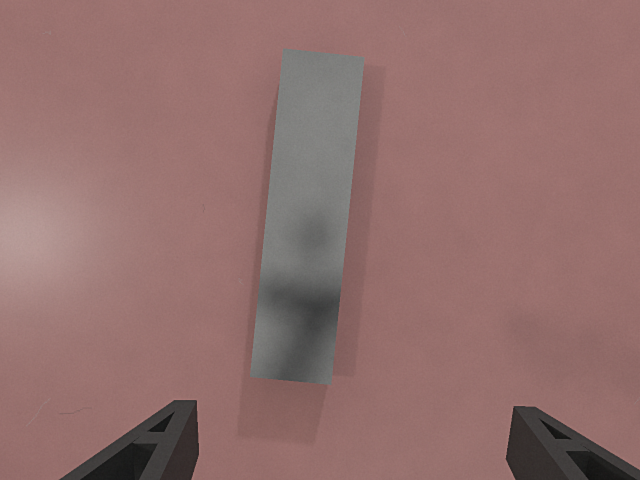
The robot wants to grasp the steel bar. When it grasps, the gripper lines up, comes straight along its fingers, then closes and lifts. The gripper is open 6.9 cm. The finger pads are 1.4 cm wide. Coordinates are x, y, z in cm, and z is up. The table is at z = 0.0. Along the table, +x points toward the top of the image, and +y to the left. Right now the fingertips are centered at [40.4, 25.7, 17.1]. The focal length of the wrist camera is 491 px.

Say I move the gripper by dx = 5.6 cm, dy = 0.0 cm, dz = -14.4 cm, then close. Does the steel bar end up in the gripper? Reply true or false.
false

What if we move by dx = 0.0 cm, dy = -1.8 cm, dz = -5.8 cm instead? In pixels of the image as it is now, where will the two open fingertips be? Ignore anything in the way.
[290, 360] and [492, 364]

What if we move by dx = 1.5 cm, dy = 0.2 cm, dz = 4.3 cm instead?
[103, 439] and [619, 448]

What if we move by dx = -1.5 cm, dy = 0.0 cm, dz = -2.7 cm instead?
[220, 443] and [471, 448]

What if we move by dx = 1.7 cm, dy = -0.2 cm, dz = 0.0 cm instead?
[208, 351] and [519, 358]

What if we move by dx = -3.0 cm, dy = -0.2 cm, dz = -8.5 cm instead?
[254, 418] and [428, 421]
